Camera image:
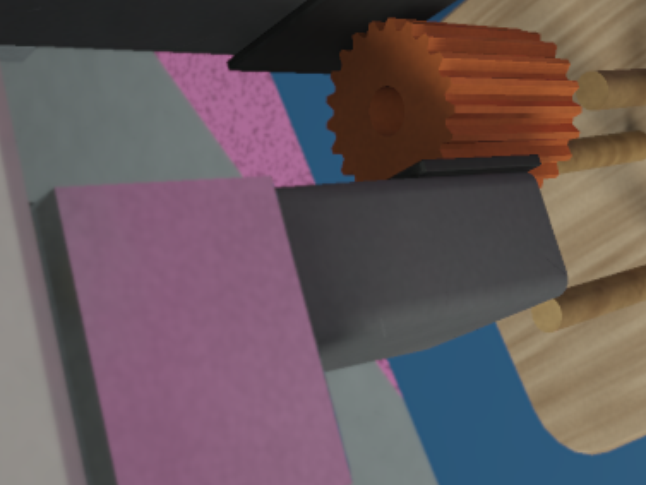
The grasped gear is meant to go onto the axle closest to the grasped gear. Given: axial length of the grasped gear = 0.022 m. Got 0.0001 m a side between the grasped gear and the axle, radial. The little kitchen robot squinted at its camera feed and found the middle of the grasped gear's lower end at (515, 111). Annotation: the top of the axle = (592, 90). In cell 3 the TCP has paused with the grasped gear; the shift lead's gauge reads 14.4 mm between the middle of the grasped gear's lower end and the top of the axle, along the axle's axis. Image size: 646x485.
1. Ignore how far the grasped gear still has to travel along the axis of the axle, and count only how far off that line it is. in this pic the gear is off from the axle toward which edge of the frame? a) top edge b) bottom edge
b
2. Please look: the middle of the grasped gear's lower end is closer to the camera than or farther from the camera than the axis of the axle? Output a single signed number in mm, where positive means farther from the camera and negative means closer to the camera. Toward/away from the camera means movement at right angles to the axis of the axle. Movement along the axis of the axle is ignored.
+1.5
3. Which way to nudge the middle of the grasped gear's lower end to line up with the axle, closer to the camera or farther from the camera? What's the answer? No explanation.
Closer
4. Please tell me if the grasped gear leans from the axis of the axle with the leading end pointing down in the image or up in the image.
Down
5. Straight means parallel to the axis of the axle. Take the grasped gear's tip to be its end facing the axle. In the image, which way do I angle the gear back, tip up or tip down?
Tip up
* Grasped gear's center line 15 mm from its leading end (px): (429, 111)
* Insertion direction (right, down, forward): [0.64, -0.06, 0.76]
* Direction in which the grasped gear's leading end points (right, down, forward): [0.66, -0.01, 0.75]
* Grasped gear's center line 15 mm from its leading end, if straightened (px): (431, 118)
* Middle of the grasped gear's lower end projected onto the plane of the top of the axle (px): (583, 104)
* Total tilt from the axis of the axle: 3°
